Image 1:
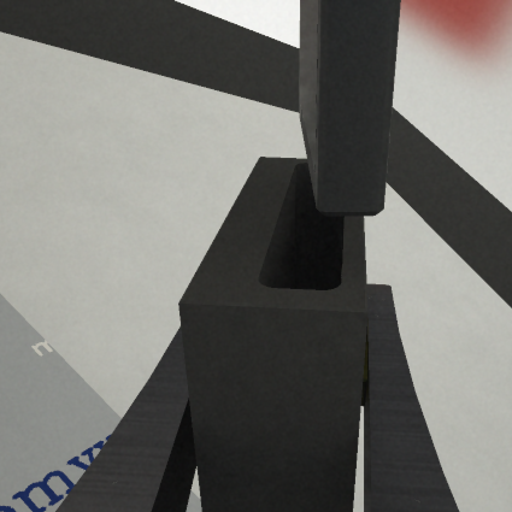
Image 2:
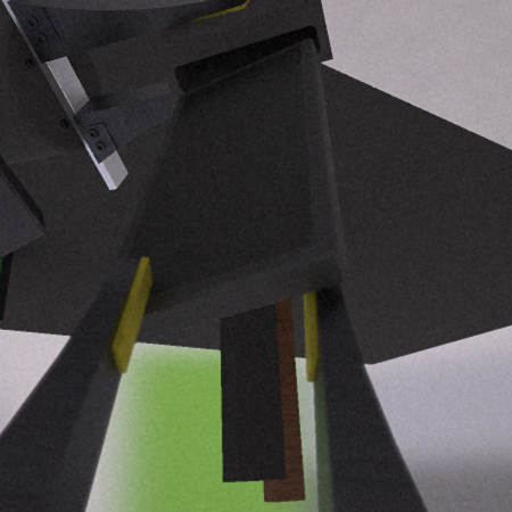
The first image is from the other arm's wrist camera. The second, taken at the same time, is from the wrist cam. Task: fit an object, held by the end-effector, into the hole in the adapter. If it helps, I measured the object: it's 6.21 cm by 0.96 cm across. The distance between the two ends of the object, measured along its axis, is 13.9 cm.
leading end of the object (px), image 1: [331, 156]
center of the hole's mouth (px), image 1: [312, 209]
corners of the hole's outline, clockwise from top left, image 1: [296, 162], [346, 164], [341, 291], [255, 287]
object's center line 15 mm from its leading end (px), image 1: [333, 73]
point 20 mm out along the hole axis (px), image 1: [314, 106]
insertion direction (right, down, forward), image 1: [-0.03, 0.88, 0.47]
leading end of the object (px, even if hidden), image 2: [246, 77]
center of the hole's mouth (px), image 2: [245, 60]
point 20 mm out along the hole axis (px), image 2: [243, 78]
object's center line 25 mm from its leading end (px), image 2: [243, 101]
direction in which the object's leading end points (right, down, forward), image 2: [0.04, -0.65, 0.76]
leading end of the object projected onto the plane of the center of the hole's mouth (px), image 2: [248, 68]
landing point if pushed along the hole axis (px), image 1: [329, 210]
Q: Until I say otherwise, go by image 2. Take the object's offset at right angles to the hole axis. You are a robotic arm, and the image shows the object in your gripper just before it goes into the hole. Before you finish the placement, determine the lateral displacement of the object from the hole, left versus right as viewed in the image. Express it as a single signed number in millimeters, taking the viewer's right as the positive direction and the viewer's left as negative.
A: +1.5 mm
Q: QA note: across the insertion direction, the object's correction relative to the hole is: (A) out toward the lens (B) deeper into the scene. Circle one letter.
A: A
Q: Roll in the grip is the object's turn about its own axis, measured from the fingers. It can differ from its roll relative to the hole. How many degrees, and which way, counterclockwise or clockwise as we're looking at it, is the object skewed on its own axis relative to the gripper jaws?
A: 26 degrees counterclockwise
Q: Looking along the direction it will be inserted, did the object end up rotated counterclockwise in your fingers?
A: Yes
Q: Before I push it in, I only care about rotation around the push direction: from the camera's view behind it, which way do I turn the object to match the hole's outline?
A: Clockwise
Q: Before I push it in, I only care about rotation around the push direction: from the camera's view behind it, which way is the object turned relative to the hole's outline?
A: Counterclockwise
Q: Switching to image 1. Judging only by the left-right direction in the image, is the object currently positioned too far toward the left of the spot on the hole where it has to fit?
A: No
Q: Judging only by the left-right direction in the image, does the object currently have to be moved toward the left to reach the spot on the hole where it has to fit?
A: Yes
